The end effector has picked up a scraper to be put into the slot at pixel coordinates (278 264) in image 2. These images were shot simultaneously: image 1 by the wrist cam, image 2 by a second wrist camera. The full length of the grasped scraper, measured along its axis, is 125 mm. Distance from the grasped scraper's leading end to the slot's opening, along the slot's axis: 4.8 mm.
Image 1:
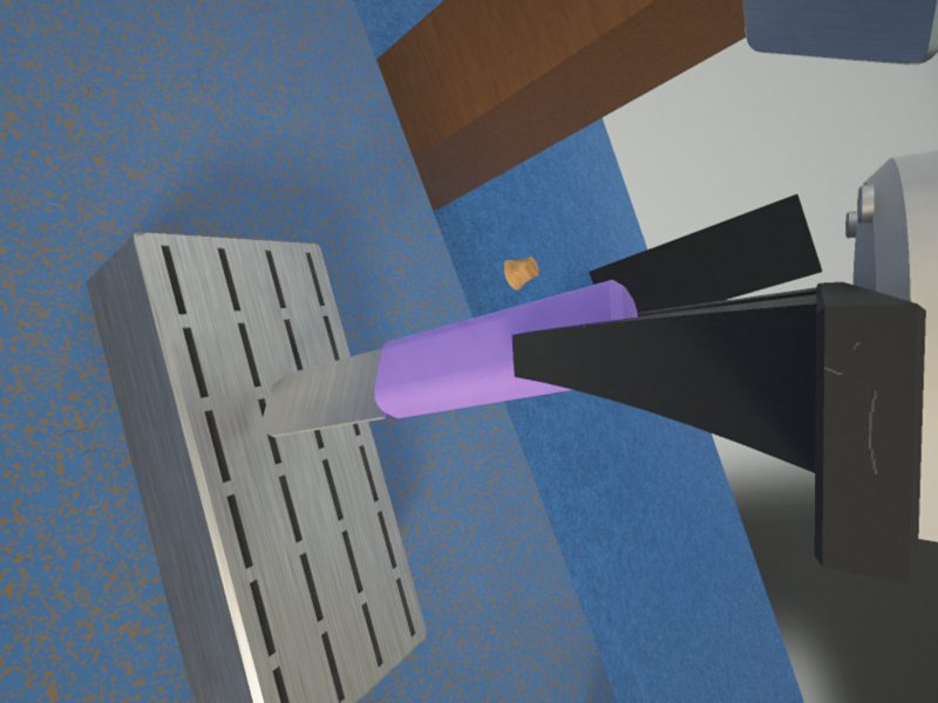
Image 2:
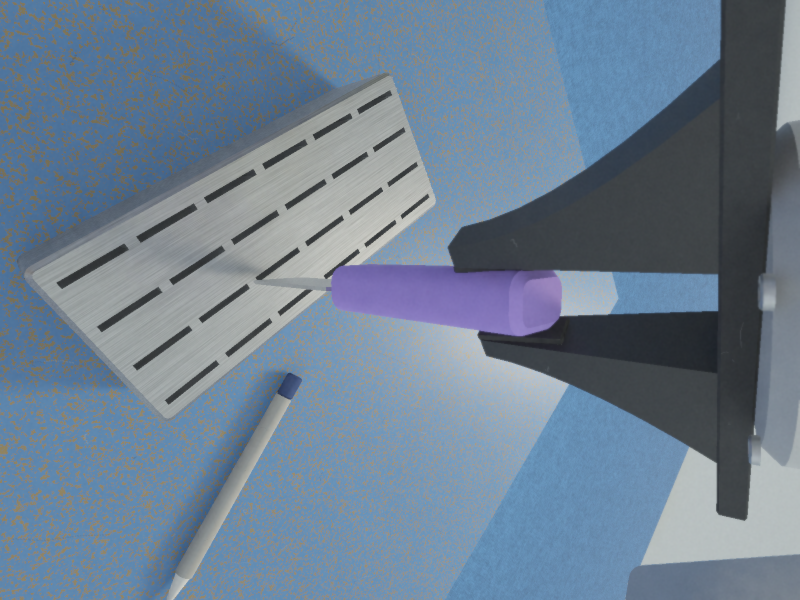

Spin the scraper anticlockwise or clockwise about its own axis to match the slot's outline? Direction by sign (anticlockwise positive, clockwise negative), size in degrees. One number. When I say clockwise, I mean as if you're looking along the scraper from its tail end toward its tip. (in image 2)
32
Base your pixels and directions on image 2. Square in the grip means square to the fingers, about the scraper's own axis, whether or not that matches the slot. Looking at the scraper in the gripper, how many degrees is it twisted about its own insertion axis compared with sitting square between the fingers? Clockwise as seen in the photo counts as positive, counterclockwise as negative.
32°
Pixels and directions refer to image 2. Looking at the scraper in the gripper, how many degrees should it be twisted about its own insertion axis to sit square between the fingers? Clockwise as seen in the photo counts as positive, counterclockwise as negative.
-32°
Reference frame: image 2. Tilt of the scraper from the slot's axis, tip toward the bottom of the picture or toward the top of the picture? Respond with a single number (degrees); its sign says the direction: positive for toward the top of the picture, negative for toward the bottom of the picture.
-5
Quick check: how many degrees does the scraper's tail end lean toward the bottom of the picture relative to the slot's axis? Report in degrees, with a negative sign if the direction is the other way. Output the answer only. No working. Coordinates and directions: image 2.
-5
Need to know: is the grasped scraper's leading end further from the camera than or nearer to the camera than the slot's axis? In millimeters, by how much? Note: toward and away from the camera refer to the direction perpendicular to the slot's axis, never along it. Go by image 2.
nearer, 4.0 mm
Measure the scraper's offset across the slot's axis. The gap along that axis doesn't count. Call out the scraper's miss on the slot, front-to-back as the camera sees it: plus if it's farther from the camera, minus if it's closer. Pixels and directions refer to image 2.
-4.0 mm
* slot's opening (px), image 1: (269, 431)
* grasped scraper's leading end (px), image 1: (266, 407)
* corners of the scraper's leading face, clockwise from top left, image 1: (271, 385), (273, 386), (260, 430), (259, 429)
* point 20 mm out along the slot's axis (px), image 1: (303, 421)
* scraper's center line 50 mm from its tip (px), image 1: (372, 384)
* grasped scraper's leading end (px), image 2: (271, 279)
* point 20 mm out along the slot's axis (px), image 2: (301, 269)
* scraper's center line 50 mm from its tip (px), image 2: (341, 285)
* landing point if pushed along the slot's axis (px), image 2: (266, 278)
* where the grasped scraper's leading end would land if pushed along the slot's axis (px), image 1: (259, 410)
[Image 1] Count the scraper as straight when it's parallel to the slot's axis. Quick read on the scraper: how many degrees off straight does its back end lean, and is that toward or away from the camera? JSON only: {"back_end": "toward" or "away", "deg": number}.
{"back_end": "away", "deg": 3}
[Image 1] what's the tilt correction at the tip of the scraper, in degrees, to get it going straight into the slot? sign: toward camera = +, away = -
-3°
